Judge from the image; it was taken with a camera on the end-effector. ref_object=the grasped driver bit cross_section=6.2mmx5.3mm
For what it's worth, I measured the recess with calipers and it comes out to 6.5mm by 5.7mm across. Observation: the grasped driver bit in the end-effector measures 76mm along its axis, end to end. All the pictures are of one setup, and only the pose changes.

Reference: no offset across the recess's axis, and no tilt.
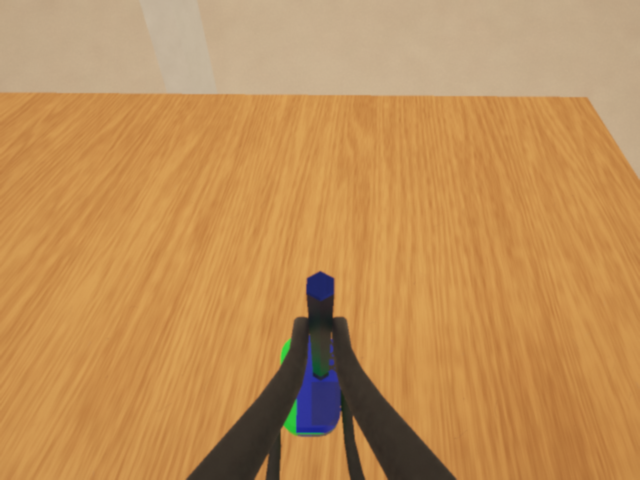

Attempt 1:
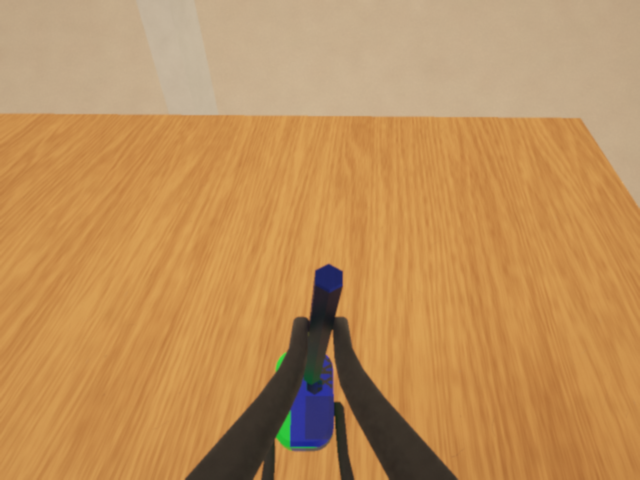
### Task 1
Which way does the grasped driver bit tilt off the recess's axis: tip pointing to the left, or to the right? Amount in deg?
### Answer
left, 4 degrees
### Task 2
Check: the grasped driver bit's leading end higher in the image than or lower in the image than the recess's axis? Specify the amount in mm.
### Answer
higher, 1 mm
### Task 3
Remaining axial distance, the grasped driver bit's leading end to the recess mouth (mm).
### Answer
Can't tell exactly from nearly end-on: roughly 0 to 16 mm. A side view would help.

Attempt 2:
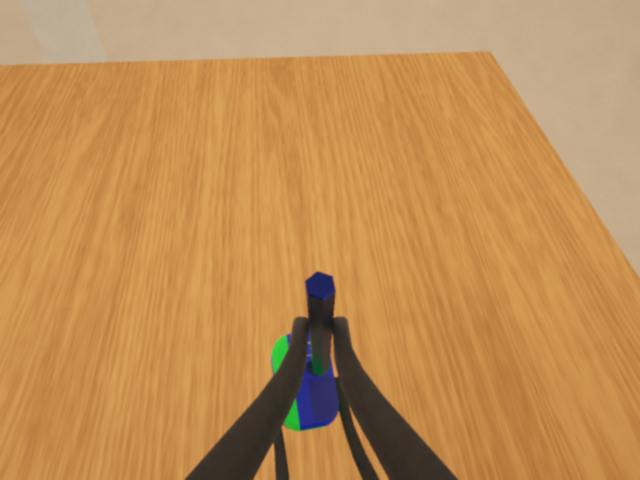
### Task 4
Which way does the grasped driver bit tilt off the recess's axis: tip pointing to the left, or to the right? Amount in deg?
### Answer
right, 7 degrees
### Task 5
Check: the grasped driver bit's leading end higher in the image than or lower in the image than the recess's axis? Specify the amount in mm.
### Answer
lower, 1 mm
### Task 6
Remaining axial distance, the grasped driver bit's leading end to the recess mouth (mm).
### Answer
Can't tell exactly from nearly end-on: roughly 0 to 14 mm. A side view would help.

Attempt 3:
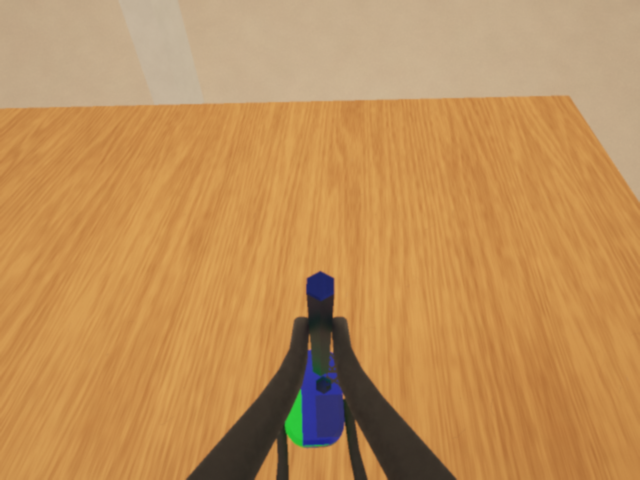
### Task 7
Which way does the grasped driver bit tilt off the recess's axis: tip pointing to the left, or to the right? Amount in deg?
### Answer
0 degrees
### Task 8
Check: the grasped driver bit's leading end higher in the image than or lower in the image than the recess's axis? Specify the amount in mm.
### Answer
higher, 3 mm
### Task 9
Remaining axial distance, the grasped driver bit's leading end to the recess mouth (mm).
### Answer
Can't tell exactly from nearly end-on: roughly 2 to 20 mm. A side view would help.

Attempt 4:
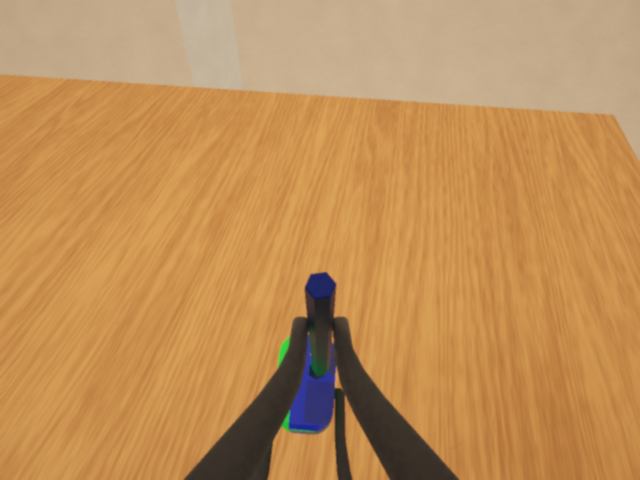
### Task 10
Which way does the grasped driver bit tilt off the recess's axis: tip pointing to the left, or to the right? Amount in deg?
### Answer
0 degrees
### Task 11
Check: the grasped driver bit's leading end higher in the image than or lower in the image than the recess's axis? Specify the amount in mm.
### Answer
lower, 1 mm
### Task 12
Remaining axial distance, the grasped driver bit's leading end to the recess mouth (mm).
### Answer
Can't tell exactly from nearly end-on: roughly 0 to 15 mm. A side view would help.

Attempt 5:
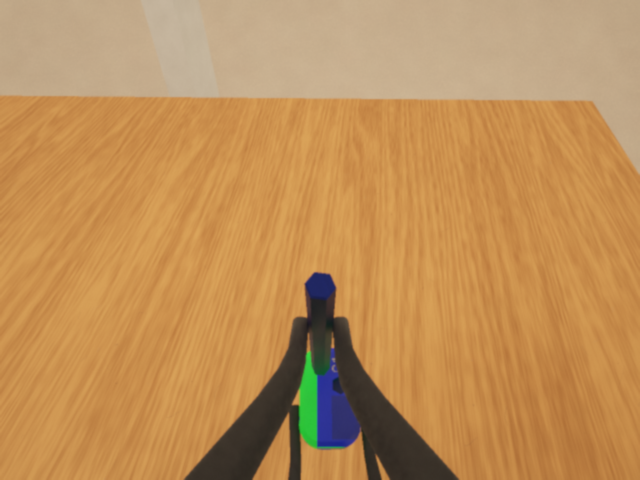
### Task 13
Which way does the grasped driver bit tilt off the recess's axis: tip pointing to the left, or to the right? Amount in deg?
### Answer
0 degrees
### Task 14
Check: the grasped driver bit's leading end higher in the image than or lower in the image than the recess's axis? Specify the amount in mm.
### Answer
higher, 4 mm
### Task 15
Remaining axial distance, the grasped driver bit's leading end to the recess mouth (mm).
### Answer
Can't tell exactly from nearly end-on: roughly 0 to 14 mm. A side view would help.

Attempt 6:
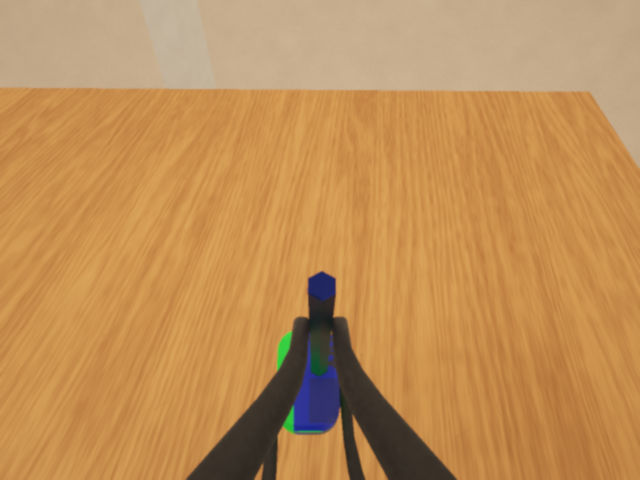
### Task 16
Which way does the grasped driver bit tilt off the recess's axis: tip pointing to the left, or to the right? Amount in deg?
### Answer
left, 1 degree
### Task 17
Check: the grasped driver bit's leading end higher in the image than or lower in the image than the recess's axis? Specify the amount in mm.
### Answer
0 mm
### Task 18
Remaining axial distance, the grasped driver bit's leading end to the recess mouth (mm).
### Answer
Can't tell exactly from nearly end-on: roughly 0 to 4 mm. A side view would help.

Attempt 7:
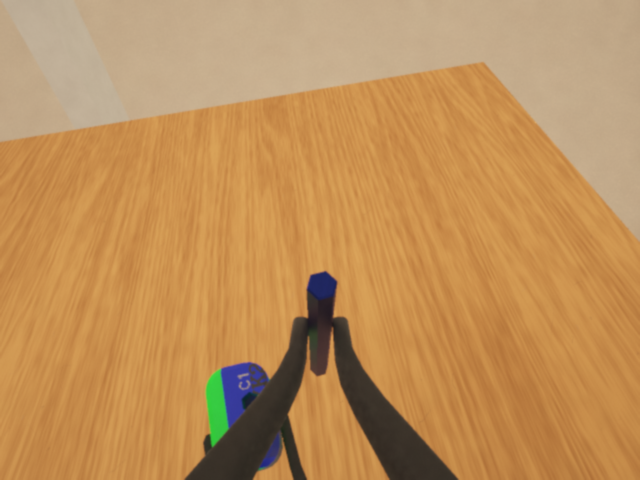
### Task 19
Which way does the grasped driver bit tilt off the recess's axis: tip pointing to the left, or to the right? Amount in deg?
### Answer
0 degrees
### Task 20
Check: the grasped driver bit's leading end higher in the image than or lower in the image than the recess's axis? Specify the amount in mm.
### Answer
higher, 11 mm
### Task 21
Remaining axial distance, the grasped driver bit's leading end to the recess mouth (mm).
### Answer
Can't tell exactly from nearly end-on: roughly 0 to 4 mm. A side view would help.
